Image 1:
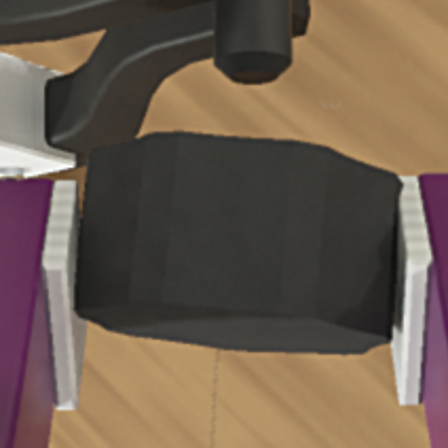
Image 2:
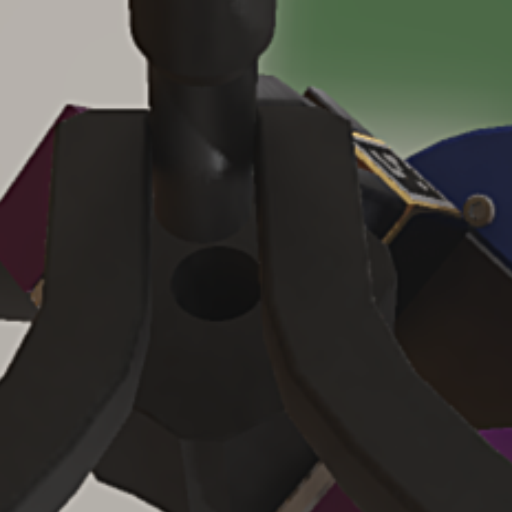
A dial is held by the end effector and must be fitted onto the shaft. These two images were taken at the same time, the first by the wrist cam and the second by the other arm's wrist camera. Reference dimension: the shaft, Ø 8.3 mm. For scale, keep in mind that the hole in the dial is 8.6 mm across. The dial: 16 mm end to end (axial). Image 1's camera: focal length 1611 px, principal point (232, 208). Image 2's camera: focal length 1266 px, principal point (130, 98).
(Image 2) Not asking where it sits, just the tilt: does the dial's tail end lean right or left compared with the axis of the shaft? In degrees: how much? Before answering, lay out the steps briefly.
Leading end at (217, 282)
10 mm back along its center line: (223, 347)
If it were straight, that would be at (216, 340)
The difference has a component of 6.5 px right
At about 10.36 px/mm, that's 6.5 / 10.36 = 0.6 mm
Its tail end leans asin(0.6 / 10) = 3° that way, so its leading end points left
Answer: 3 deg right
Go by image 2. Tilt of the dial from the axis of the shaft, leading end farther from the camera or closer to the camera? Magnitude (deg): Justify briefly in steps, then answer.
Leading end at (217, 282)
10 mm back along its center line: (223, 347)
If it were straight, that would be at (216, 340)
The difference has a component of 8.0 px closer to the camera
At about 9.1 px/mm, that's 8.0 / 9.1 = 0.9 mm
Its tail end leans asin(0.9 / 10) = 5° that way, so its leading end points farther from the camera
Answer: 5 deg farther
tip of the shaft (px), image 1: (253, 78)
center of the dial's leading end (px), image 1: (246, 172)
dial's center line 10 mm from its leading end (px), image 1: (236, 269)
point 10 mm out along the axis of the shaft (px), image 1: (254, 171)
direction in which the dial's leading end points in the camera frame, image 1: [0.10, -0.97, 0.21]
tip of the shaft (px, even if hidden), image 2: (202, 214)
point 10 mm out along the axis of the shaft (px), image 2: (202, 279)
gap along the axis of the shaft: 10.3 mm
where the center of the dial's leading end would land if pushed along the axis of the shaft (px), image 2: (218, 215)
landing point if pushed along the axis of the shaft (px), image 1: (244, 75)
